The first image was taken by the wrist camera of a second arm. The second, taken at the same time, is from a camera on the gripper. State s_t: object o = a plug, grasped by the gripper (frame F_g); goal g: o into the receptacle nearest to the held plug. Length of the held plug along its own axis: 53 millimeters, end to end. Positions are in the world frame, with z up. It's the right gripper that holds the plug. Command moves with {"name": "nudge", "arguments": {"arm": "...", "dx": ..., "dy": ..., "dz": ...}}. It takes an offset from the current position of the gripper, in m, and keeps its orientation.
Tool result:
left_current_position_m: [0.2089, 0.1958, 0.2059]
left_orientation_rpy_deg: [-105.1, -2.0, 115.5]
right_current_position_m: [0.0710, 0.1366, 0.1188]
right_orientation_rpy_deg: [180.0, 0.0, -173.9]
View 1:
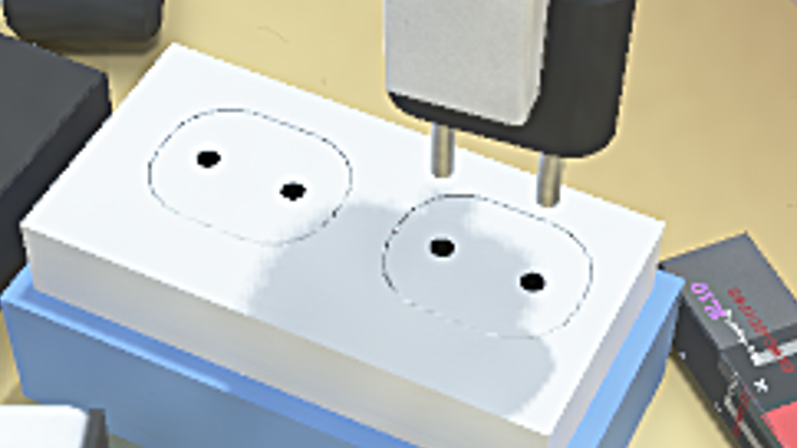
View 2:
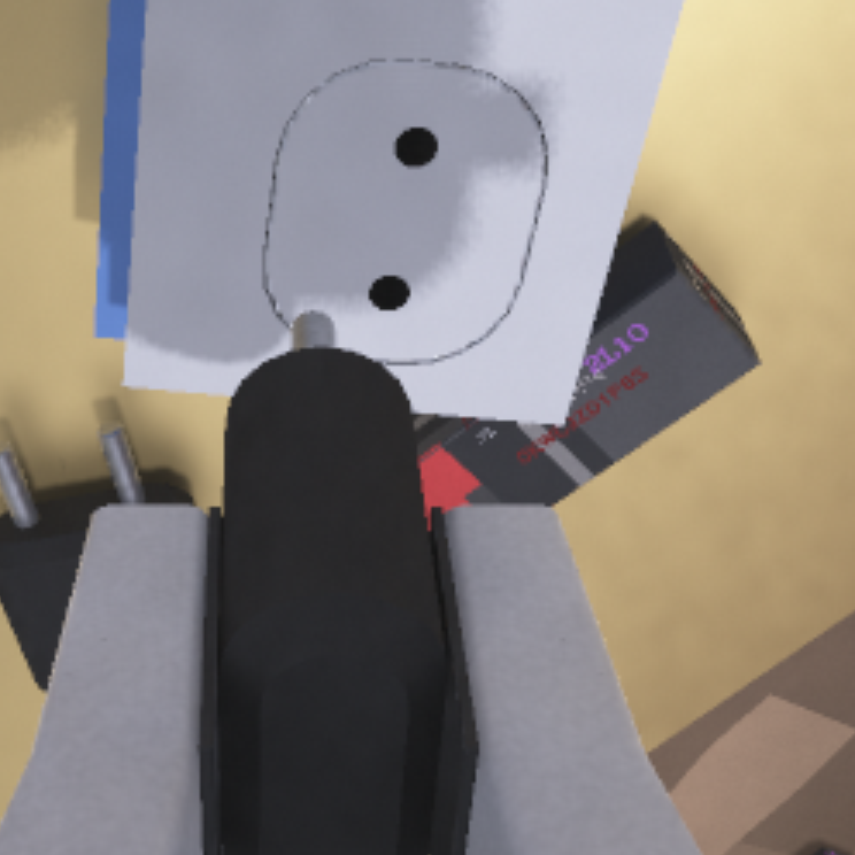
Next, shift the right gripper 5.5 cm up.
{"name": "nudge", "arguments": {"arm": "right", "dx": 0.0000, "dy": 0.0000, "dz": 0.0550}}

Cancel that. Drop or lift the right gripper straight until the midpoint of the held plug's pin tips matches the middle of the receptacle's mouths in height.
{"name": "nudge", "arguments": {"arm": "right", "dx": 0.0000, "dy": 0.0000, "dz": -0.0339}}
